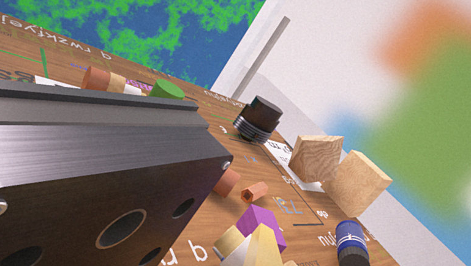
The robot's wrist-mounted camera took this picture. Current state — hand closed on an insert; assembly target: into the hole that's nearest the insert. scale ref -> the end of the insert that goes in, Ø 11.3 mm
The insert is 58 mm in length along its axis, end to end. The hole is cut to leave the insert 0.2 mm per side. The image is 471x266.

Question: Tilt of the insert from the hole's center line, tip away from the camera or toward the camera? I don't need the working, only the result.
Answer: Toward
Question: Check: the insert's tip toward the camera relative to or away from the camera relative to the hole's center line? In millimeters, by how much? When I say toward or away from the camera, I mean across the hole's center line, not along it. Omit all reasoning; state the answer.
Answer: Toward, 3 mm
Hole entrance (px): (183, 208)
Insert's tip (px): (223, 234)
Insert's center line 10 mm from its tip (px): (239, 253)
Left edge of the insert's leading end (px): (213, 243)
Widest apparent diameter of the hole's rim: 28 px
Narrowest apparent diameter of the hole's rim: 9 px
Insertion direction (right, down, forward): [-0.68, -0.63, 0.36]
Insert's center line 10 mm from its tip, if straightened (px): (239, 253)
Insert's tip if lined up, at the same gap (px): (214, 244)
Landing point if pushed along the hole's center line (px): (191, 198)
